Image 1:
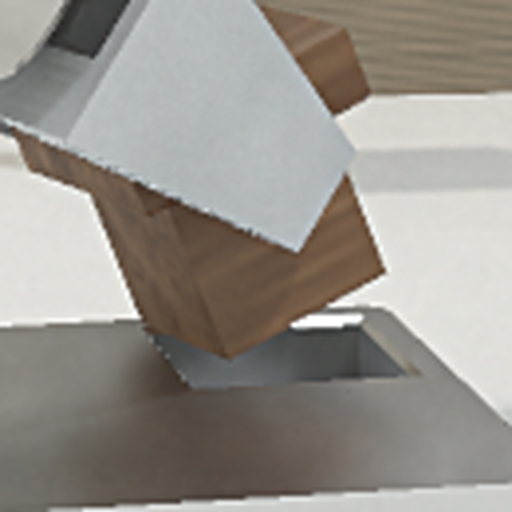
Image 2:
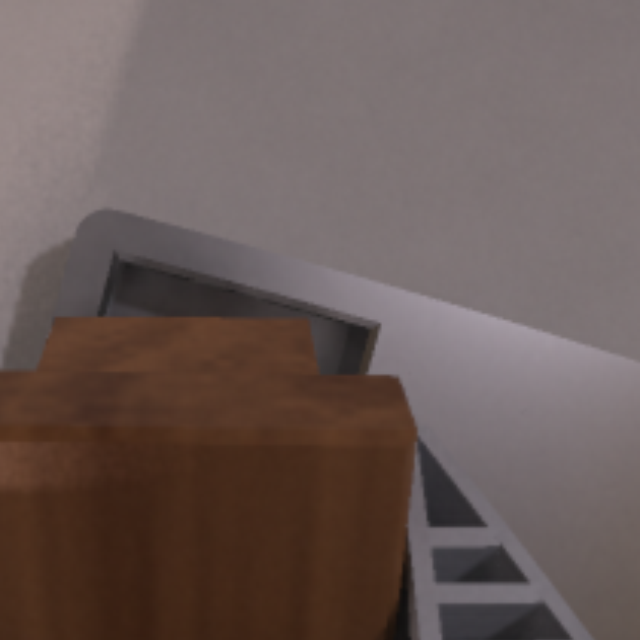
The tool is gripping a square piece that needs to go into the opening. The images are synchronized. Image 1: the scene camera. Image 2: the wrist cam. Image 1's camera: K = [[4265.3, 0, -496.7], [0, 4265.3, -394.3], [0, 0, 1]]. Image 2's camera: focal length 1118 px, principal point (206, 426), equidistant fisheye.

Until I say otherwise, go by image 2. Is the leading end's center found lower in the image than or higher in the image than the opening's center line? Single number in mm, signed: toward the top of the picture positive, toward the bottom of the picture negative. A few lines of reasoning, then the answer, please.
Leading end at (181, 430), opening at (212, 420)
Gap along the axis ≈ 7.4 mm
Pushed straight in, it lands at (180, 423)
Its miss has a component of 3.2 px toward the bottom of the picture
Scale that way ≈ 7.73 px/mm
Offset = 3.2 / 7.73 = 0.4 mm
Answer: -0.4

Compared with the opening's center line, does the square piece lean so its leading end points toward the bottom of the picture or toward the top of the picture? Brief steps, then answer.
Leading end at (181, 430)
30 mm back along its center line: (172, 568)
If it were straight, that would be at (187, 466)
The difference has a component of 105.1 px toward the bottom of the picture
At about 10.11 px/mm, that's 105.1 / 10.11 = 10.4 mm
Its rear end leans asin(10.4 / 30) = 20° that way, so its leading end points toward the top of the picture
Answer: Up

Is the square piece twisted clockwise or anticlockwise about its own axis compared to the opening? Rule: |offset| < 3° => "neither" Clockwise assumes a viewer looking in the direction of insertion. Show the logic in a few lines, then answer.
Across its leading end, its midline runs from (61, 428) to (302, 431)
Matched to the opening, that would run from (64, 400) to (297, 459)
So it's rolled about 15° anticlockwise
Answer: Anticlockwise

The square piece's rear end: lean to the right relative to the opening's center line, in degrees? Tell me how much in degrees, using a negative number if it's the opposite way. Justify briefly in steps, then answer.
Leading end at (181, 430)
30 mm back along its center line: (172, 568)
If it were straight, that would be at (187, 466)
The difference has a component of 14.3 px to the left
At about 10.31 px/mm, that's 14.3 / 10.31 = 1.4 mm
Its rear end leans asin(1.4 / 30) = 3° that way, so its leading end points to the right
Answer: -3

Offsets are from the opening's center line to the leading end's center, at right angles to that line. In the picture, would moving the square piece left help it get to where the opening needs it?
No

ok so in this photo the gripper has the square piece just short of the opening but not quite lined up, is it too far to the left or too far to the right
too far to the left

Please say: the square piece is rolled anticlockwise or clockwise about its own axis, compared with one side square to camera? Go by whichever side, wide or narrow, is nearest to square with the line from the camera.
Anticlockwise
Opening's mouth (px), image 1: (279, 351)
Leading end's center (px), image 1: (262, 298)
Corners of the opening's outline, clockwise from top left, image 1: (149, 328), (357, 317), (415, 374), (196, 386)
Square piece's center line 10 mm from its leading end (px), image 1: (239, 241)
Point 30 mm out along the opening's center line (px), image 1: (274, 161)
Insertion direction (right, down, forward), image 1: [0.04, 0.99, 0.10]
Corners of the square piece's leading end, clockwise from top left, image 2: (56, 316), (308, 319), (296, 534), (67, 530)
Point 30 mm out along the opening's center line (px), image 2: (226, 451)
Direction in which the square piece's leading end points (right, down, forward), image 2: [0.01, -0.45, 0.89]
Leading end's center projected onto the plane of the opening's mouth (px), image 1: (263, 344)

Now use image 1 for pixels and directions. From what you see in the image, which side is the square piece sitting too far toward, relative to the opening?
The left
